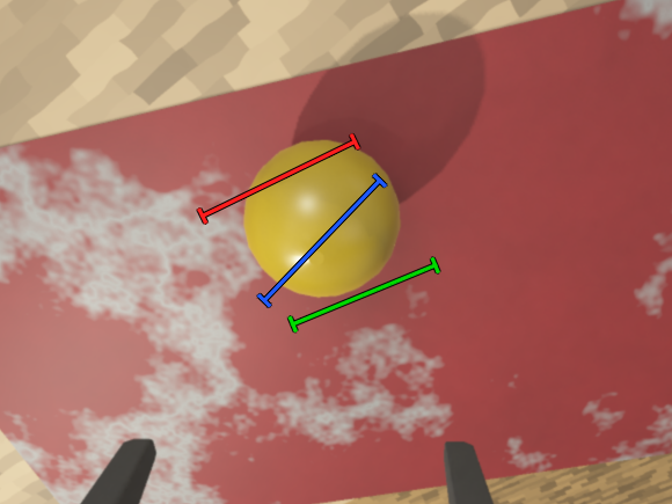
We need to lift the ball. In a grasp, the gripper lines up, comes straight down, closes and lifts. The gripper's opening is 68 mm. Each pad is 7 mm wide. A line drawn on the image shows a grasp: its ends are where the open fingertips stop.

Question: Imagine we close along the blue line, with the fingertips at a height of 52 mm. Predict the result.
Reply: It slips out of the fingers as they lift.
